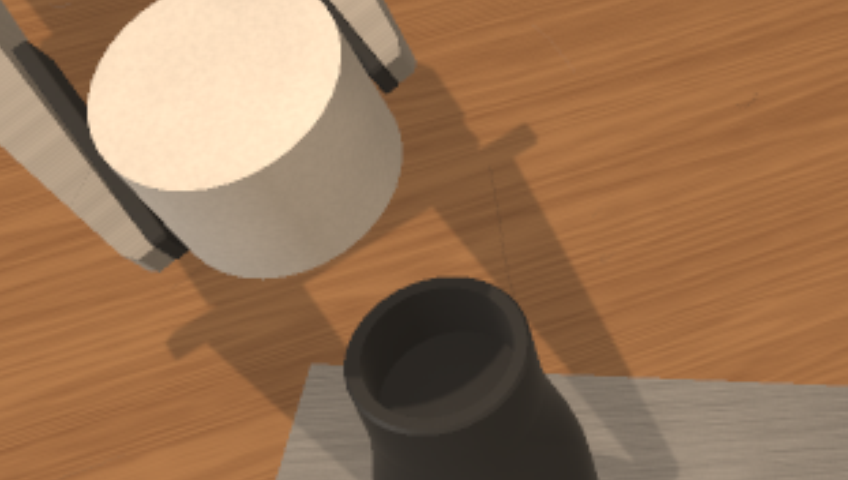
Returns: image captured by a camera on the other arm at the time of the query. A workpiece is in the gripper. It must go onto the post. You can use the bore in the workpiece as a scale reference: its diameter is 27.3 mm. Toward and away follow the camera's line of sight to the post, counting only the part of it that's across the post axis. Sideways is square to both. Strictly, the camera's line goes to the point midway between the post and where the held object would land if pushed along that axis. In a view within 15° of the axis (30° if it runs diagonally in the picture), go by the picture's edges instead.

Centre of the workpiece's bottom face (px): [288, 173]
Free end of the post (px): [437, 350]
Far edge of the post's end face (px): [409, 285]
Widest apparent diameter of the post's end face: 185 px
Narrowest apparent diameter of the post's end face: 146 px
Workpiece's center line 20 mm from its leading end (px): [223, 89]
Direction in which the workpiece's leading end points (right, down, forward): [0.11, 0.51, 0.85]
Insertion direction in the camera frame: [0.03, 0.64, 0.77]
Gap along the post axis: 33.6 mm
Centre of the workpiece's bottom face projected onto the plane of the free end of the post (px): [352, 318]

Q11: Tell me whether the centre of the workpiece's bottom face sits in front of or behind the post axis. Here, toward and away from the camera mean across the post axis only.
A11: Behind

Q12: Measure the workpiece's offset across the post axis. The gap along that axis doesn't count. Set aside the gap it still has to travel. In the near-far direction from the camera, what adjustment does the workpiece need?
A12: Move it nearer the camera.

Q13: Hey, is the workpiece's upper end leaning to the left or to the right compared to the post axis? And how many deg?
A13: Left, 8 degrees

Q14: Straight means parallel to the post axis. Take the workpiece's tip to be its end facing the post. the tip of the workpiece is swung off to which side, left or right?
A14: right

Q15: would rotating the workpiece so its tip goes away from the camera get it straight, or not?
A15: no

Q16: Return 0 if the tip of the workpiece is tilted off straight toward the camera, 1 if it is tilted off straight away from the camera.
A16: 1
